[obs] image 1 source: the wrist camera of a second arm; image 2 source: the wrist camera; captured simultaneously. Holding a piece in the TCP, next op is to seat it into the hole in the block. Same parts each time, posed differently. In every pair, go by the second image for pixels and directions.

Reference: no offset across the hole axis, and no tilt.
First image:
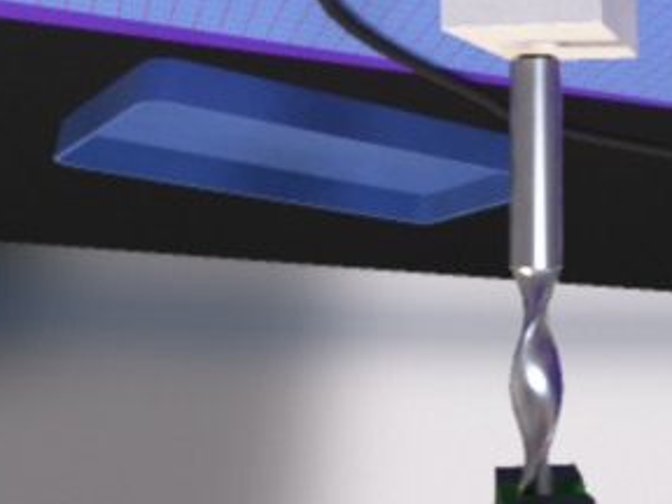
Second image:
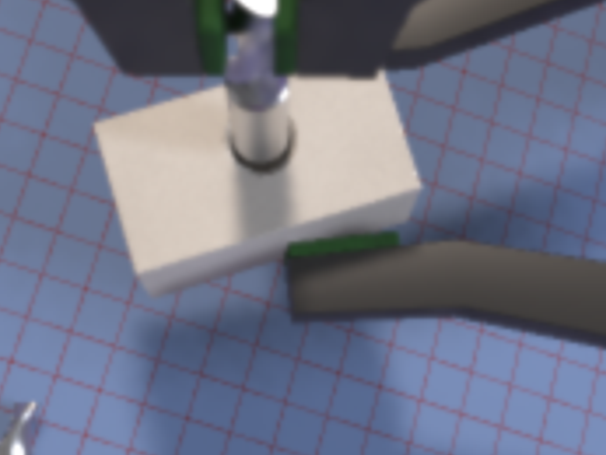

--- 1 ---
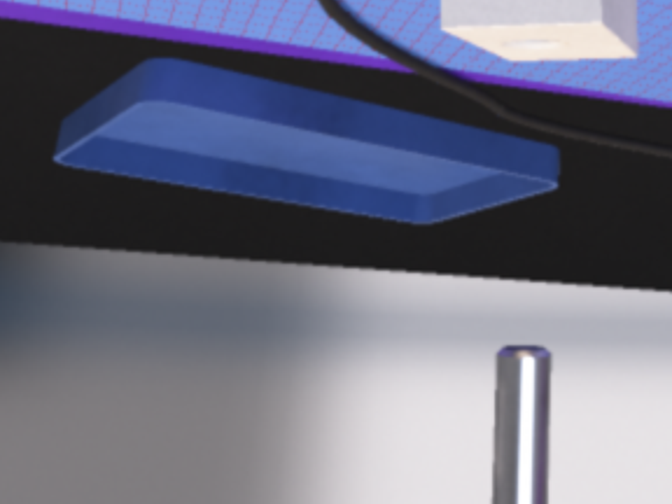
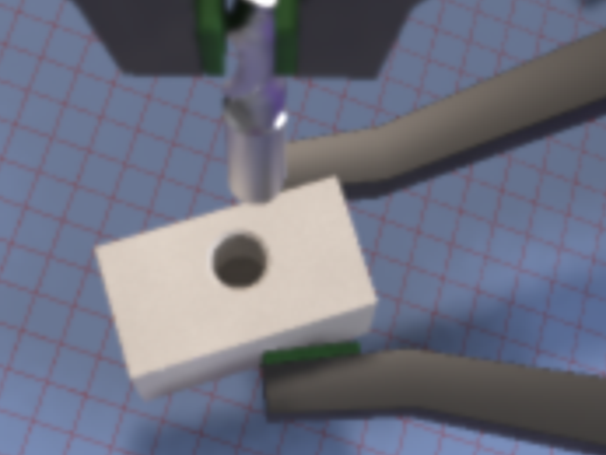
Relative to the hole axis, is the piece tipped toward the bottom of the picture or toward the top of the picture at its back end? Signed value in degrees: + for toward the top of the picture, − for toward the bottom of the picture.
+2

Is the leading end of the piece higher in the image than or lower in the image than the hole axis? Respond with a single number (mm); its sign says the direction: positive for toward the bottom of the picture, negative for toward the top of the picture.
-2

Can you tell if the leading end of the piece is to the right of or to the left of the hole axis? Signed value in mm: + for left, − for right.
-4
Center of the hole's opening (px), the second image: (238, 260)

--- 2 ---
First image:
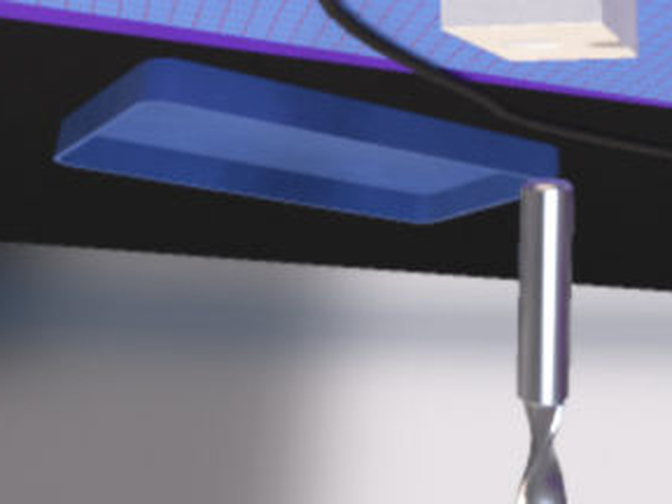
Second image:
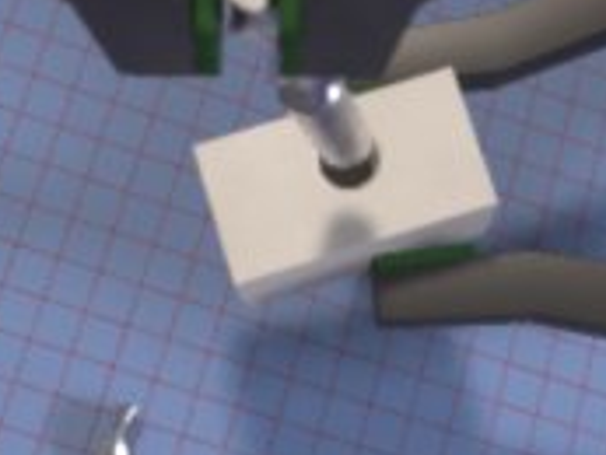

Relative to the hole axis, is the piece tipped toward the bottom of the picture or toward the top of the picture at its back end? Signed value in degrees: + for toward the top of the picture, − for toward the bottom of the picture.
+1

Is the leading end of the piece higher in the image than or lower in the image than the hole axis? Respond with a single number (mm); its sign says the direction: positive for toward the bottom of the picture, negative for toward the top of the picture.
+2

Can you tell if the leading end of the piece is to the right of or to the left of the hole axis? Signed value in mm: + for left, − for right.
0
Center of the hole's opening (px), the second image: (347, 159)

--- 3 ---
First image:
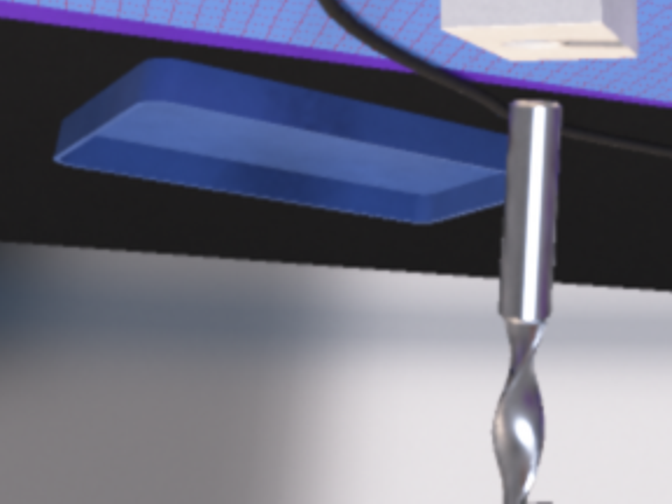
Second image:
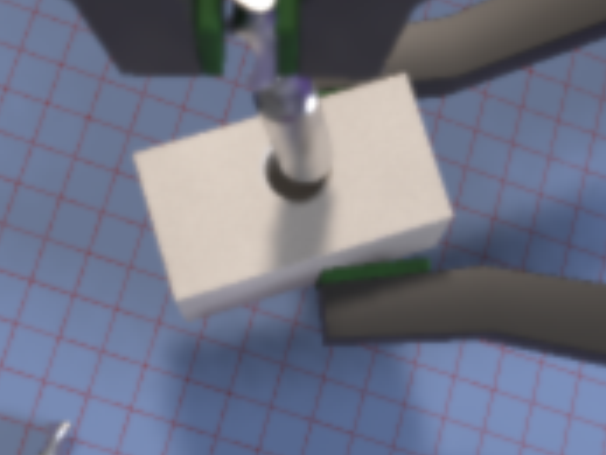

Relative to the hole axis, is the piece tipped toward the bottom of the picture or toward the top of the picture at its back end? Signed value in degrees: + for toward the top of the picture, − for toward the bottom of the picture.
+3

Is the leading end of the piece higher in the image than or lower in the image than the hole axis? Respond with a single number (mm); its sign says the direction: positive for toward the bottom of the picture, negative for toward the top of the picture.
0

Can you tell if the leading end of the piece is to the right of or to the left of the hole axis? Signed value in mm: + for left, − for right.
-1
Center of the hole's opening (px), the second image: (296, 169)

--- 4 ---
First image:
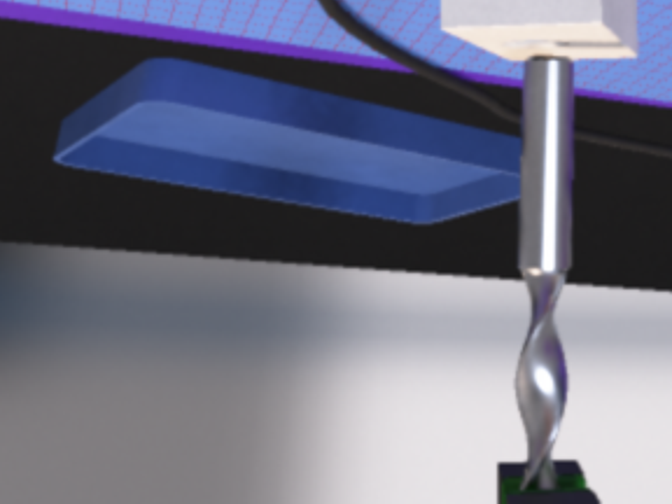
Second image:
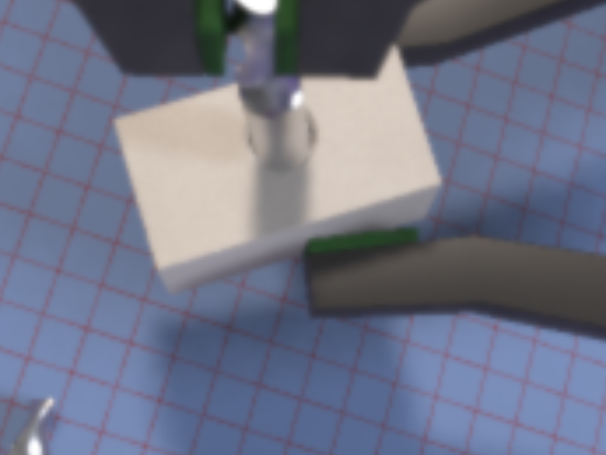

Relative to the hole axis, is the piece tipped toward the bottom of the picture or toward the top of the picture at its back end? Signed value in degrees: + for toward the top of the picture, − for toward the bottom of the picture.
+1

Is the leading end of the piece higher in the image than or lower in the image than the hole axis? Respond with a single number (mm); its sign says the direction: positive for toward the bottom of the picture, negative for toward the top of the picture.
+2

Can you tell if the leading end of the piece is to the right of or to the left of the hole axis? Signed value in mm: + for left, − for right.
0
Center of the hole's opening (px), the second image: (281, 135)

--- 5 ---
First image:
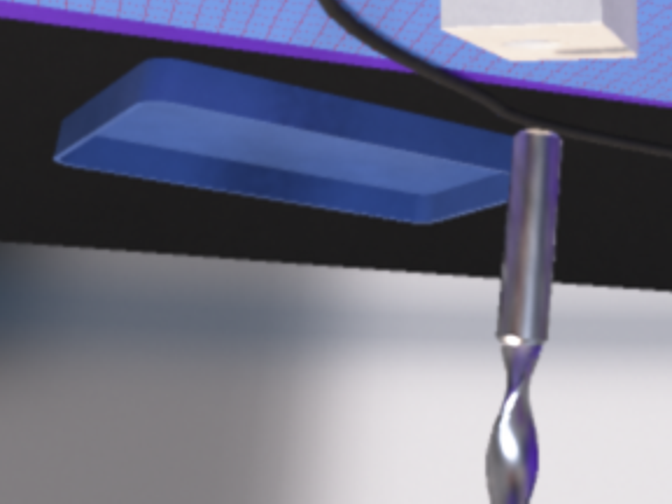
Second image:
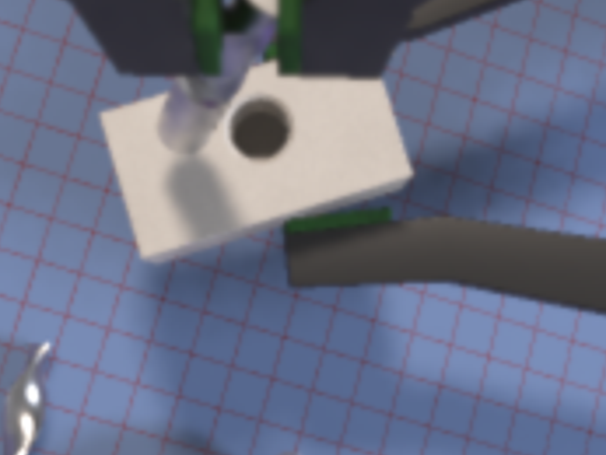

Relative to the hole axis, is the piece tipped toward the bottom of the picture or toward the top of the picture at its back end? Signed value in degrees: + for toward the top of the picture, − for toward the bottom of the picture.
+6

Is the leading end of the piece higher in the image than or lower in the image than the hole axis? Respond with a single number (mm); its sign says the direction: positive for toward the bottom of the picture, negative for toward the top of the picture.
+1

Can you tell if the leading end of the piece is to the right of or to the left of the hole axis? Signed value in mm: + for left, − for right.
+11
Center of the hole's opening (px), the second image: (259, 128)
